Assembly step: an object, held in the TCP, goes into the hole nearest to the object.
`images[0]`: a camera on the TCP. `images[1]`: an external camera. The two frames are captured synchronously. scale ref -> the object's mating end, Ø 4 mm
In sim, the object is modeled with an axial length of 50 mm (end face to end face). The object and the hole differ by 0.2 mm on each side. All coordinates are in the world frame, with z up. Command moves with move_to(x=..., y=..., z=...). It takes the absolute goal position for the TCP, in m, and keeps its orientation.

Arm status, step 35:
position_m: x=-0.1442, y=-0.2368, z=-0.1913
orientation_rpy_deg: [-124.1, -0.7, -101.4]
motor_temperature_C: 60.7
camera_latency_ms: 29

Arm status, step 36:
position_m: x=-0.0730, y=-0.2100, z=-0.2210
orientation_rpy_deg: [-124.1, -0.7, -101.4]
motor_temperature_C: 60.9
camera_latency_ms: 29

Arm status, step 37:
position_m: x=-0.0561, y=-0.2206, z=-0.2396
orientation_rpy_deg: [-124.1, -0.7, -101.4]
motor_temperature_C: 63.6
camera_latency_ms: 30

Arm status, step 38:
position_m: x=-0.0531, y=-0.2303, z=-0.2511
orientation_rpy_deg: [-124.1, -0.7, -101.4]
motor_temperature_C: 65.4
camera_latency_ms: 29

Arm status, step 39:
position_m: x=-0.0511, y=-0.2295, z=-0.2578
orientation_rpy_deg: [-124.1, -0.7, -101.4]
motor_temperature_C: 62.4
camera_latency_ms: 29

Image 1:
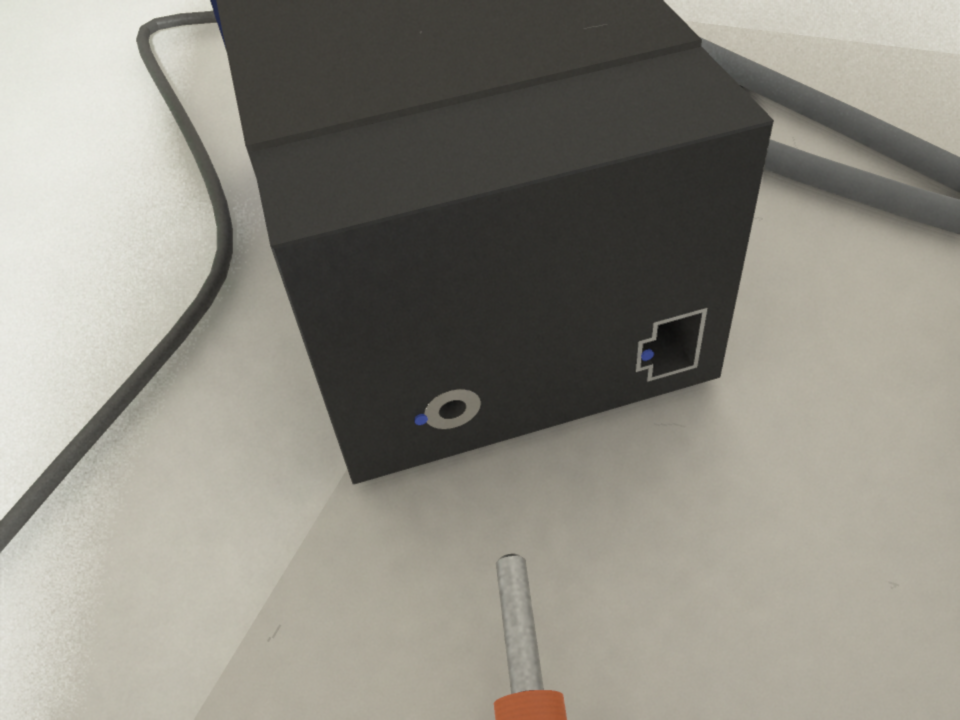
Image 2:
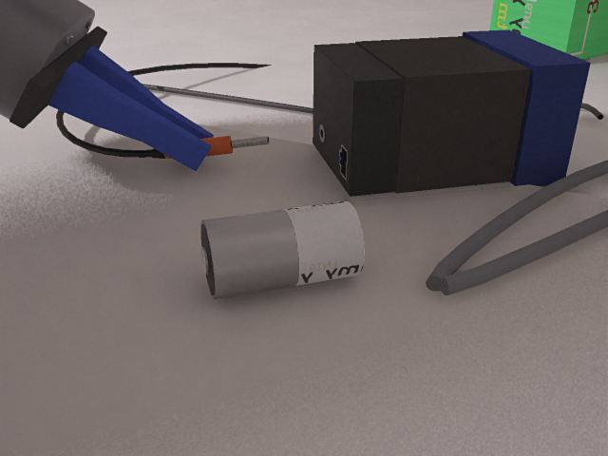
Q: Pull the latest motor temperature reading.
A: 62.4 C
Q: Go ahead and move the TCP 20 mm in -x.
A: move_to(x=-0.0711, y=-0.2295, z=-0.2578)
